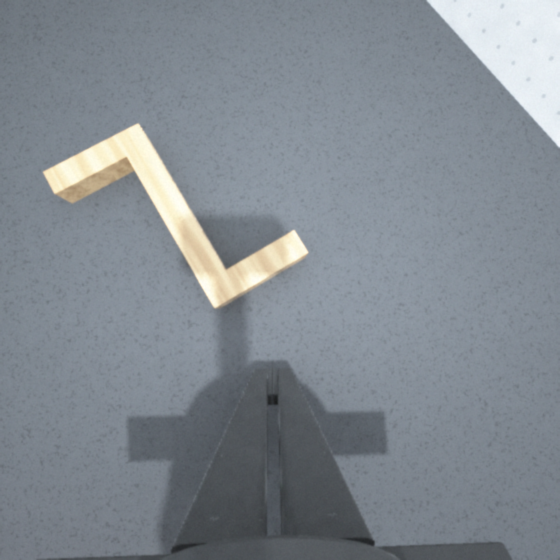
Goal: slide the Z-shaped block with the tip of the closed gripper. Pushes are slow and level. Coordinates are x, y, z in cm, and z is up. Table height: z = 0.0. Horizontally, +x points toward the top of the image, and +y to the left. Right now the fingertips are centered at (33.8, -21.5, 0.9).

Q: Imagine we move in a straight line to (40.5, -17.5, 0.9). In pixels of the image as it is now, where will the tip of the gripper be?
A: (201, 248)

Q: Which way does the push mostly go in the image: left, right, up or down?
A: up

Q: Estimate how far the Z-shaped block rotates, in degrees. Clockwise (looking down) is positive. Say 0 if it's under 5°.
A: 0
